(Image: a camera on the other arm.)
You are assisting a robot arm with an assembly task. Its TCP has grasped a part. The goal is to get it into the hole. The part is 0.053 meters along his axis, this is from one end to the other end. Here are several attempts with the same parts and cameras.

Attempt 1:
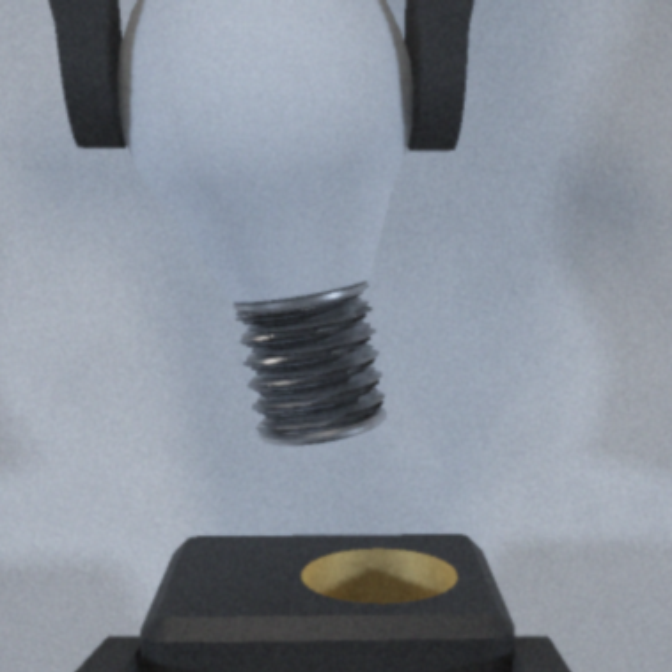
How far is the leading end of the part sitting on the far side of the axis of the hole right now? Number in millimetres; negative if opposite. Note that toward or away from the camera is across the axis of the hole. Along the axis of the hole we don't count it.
15.8
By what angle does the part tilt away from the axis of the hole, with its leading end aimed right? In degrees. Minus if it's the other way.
9
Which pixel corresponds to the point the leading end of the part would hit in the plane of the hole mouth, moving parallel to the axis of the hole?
(325, 532)

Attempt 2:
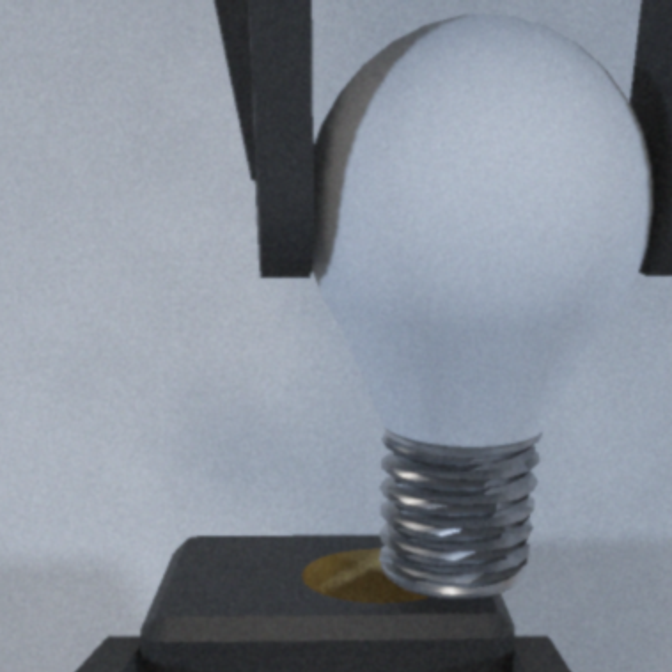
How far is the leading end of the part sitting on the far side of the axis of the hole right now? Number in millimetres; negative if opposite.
-4.4
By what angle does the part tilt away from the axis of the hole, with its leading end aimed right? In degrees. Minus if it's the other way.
-1
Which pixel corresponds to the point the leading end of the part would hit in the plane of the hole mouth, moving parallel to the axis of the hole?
(452, 589)

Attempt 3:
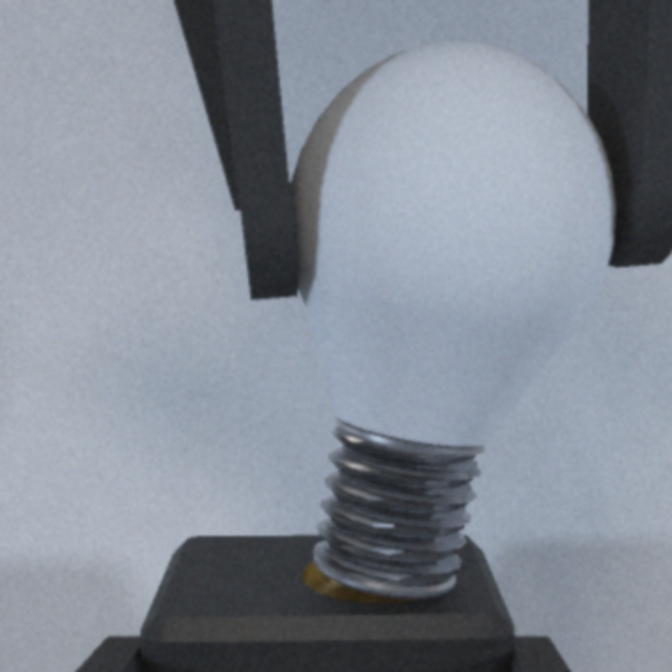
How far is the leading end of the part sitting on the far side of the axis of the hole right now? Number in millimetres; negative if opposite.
-3.7
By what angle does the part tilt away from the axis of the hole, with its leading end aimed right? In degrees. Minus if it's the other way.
-10
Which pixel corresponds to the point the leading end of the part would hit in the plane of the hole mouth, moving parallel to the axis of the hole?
(383, 585)
